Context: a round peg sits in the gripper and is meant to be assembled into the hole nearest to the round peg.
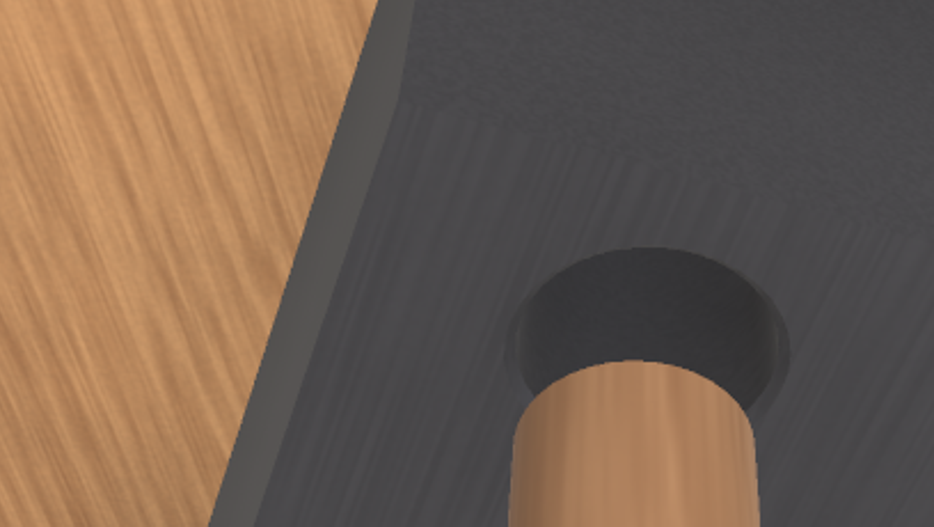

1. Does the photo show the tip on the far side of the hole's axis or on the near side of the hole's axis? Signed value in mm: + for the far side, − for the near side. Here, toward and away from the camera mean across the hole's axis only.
0
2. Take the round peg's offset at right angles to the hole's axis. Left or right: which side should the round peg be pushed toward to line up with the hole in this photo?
right
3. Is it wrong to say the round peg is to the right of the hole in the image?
Yes
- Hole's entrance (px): (647,356)
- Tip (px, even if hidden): (634,433)
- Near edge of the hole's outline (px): (647,254)
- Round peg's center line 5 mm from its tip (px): (634,486)
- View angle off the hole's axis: 43°
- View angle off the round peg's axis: 45°
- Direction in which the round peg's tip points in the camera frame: [0.00, -0.51, 0.86]
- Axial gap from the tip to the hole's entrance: 7 mm
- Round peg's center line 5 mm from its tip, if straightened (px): (633,486)
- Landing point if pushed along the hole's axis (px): (634,361)
